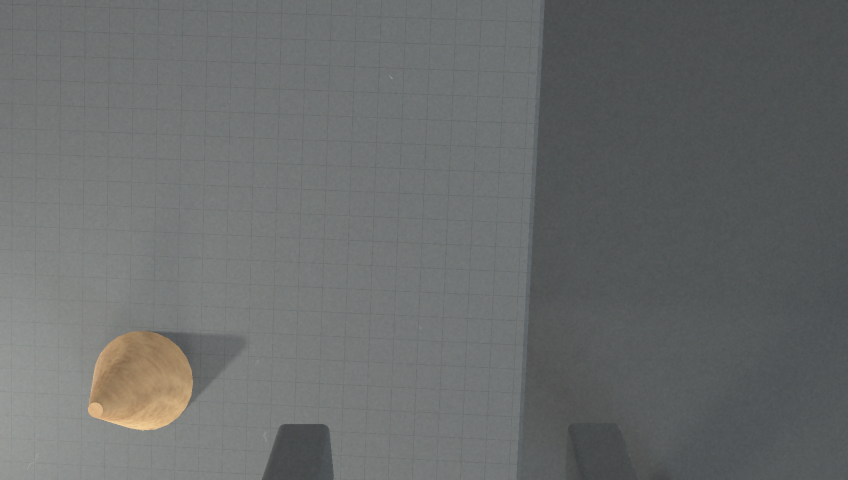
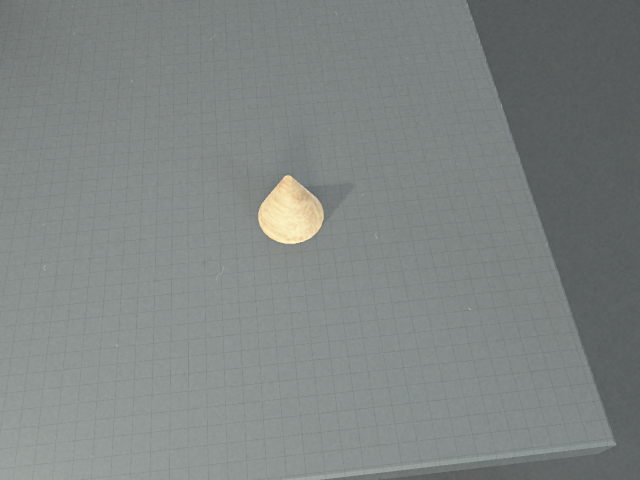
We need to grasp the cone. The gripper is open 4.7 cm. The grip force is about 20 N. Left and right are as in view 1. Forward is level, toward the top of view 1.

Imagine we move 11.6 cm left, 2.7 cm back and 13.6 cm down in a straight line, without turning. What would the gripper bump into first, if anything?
The cone
